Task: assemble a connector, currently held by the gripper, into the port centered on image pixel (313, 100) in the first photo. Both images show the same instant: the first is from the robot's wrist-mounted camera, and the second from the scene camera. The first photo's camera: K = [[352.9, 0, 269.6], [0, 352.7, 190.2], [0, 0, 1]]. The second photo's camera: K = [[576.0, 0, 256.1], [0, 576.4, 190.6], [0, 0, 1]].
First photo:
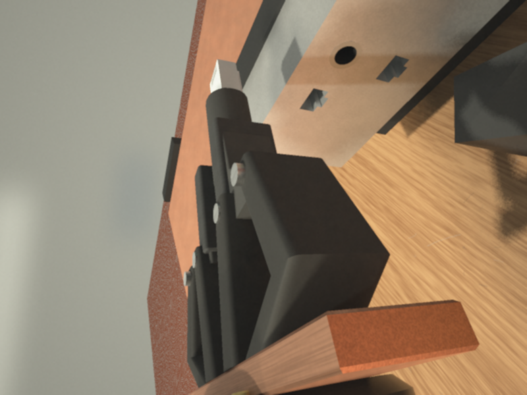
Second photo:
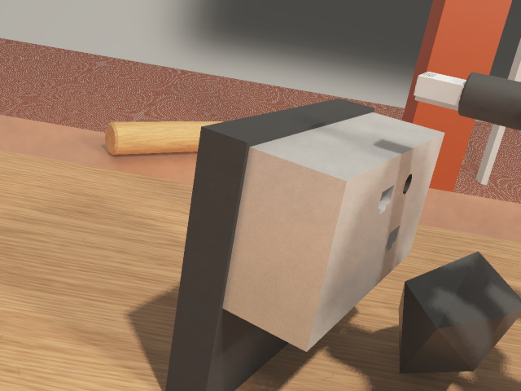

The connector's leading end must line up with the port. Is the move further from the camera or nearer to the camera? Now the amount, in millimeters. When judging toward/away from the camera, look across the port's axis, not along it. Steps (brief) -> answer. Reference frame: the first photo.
The first photo: tip at (222, 73), port at (313, 100)
The second photo: tip at (420, 83), port at (386, 197)
Let g be the gap along the axis, d the offset away from the first photo's camera, and s the offset to the right in the first photo
s ≈ -32.3 mm
In the first photo it looks -19.8 mm out along the axis: 0.75 g + 0.65 d + 0.09 s = -19.8
In the second photo it looks -2.4 mm out along the axis: 0.96 g - 0.16 d + 0.21 s = -2.4
Solving: g = 0.2 mm, d = -26.2 mm
So: Further, 26.2 mm
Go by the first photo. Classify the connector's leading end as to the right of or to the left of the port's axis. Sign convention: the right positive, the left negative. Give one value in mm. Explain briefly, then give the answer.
Tip at (222, 73), port at (313, 100)
Gap along the axis ≈ 0.4 mm
Pushed straight in, it lands at (222, 72)
Its miss has a component of 82.2 px to the left
Scale that way ≈ 2.55 px/mm
Offset = 82.2 / 2.55 = 32.2 mm
So: -32.2
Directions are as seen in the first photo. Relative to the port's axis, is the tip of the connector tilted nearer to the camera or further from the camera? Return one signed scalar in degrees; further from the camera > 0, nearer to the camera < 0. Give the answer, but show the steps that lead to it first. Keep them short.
If it were straight, the connector would be seen about 42° from end-on
It's seen about 39° from end-on
Its back end leans 42 - 39 = 3° nearer to the camera, so its tip points further from the camera
So: +3
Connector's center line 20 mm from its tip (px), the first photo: (228, 113)
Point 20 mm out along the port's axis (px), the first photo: (324, 137)
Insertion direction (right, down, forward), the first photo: [-0.16, -0.86, 0.49]
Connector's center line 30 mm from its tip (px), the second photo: (513, 104)
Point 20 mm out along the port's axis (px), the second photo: (440, 217)
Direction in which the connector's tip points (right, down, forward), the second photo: [-0.85, -0.31, 0.43]
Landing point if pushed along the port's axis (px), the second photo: (419, 82)
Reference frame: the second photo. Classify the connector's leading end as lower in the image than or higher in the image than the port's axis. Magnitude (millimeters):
Higher, 41.0 mm
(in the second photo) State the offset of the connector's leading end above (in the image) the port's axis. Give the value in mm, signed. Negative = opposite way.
+41.0
